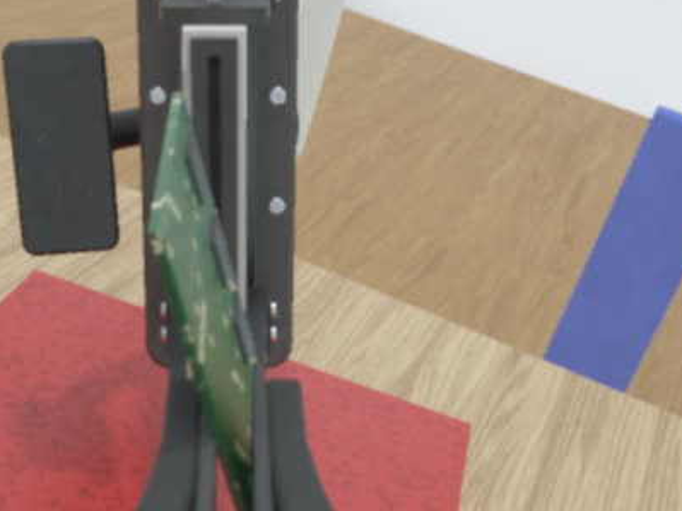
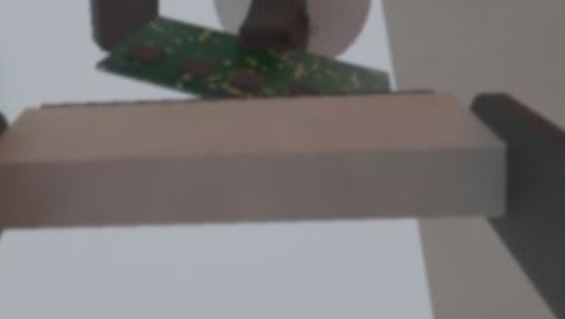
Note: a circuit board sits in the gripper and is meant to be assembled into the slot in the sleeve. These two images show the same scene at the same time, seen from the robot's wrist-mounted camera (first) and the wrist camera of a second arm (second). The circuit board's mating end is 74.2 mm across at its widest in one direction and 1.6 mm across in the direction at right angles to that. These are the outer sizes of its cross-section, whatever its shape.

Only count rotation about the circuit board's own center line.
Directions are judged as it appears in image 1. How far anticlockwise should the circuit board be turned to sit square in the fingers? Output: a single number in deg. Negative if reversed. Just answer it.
-15

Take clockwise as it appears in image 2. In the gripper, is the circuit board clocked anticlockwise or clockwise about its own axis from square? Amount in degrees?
Clockwise, 15°

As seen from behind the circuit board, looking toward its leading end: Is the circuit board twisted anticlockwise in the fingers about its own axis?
Yes
